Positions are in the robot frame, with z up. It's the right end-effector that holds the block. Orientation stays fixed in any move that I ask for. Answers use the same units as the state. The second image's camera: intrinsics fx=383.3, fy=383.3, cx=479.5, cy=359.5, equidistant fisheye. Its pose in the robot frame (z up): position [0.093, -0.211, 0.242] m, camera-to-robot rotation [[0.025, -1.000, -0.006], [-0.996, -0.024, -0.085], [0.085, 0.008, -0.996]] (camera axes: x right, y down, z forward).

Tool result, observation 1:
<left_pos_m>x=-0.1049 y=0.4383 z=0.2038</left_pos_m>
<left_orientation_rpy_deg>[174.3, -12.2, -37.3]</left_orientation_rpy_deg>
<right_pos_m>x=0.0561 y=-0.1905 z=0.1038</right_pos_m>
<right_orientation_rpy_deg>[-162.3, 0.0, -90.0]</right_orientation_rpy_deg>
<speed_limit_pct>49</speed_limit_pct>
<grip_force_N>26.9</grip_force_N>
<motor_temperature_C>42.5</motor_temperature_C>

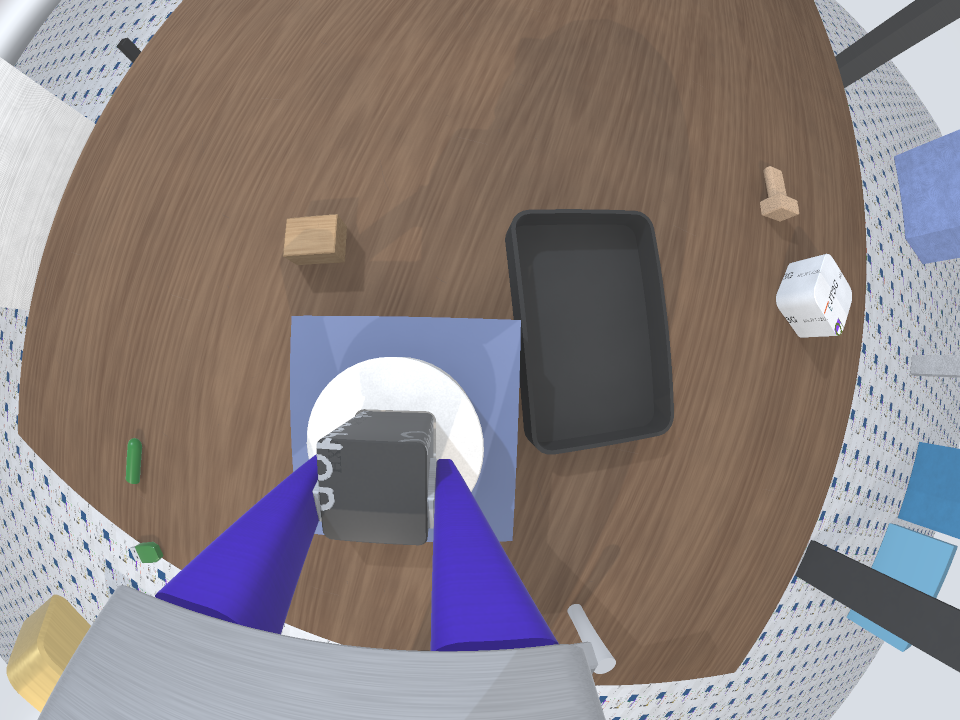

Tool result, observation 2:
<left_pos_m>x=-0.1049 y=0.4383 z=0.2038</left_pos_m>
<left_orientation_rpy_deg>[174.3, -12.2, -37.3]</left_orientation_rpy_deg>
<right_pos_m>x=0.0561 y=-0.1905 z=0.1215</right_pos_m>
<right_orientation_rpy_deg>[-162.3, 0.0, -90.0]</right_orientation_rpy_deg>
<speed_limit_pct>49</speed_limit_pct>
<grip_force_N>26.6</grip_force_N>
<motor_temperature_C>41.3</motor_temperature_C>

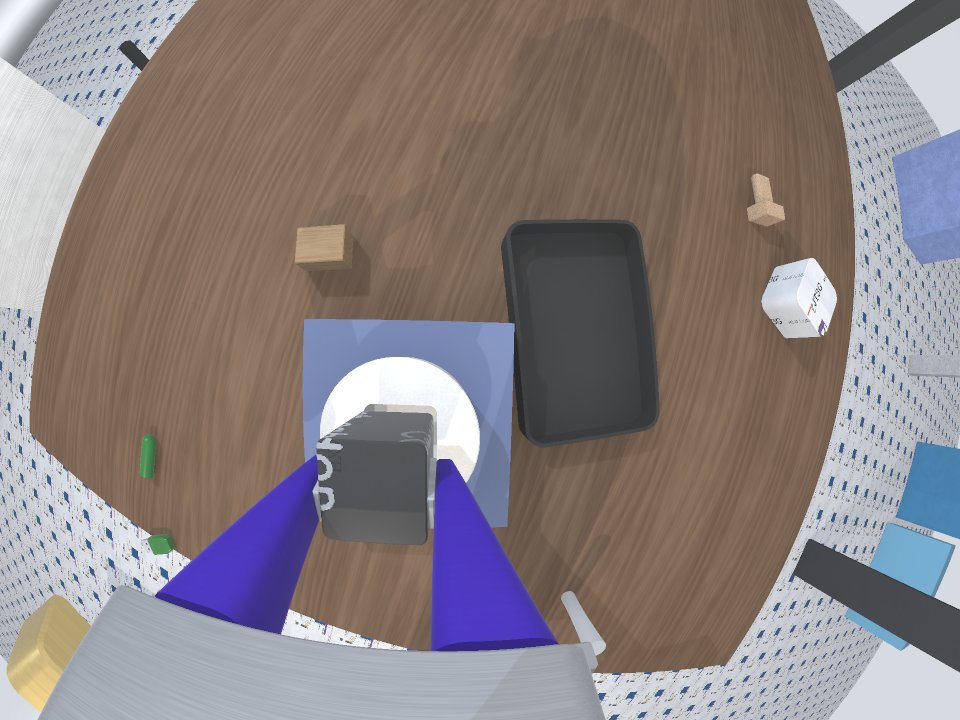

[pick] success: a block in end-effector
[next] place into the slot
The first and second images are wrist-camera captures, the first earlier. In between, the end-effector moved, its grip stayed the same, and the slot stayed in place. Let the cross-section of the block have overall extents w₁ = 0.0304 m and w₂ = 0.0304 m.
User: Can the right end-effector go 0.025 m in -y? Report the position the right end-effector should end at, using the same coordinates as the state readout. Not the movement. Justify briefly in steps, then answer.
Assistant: Now at x=0.0561 y=-0.1905 z=0.1215
Move by x=0.0000 y=-0.0250 z=0.0000
x: 0.0561 + 0.0000 = 0.0561
y: -0.1905 - 0.0250 = -0.2155
z: 0.1215 + 0.0000 = 0.1215
Answer: x=0.0561 y=-0.2155 z=0.1215
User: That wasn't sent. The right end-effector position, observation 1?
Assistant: x=0.0561 y=-0.1905 z=0.1038
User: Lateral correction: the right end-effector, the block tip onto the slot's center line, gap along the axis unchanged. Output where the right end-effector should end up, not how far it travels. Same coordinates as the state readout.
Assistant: x=0.0552 y=-0.1900 z=0.1215
